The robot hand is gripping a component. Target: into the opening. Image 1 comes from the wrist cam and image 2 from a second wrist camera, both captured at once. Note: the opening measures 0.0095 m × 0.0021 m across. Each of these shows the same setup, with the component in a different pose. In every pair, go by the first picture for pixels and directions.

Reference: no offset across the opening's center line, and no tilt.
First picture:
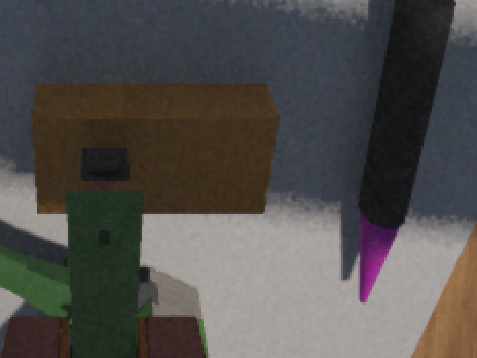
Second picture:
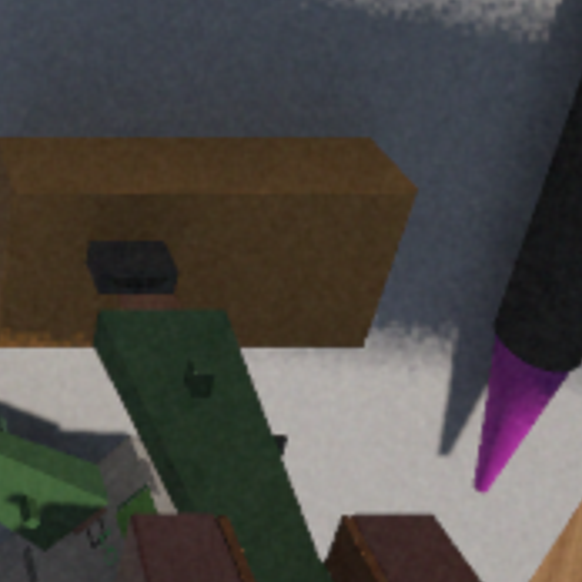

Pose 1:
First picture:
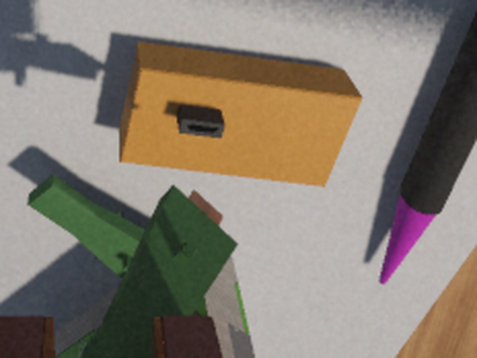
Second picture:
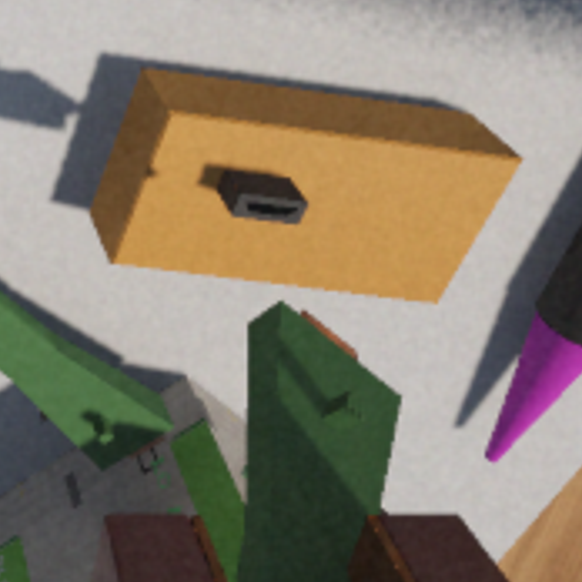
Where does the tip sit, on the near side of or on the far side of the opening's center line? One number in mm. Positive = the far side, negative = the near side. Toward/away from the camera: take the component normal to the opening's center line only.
2
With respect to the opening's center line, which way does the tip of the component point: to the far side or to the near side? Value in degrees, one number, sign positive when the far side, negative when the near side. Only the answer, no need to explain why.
8
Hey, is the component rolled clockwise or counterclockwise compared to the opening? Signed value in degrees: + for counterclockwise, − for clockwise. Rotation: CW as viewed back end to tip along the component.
-18
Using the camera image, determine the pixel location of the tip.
(206, 204)
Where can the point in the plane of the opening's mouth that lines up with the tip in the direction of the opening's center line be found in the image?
(193, 136)
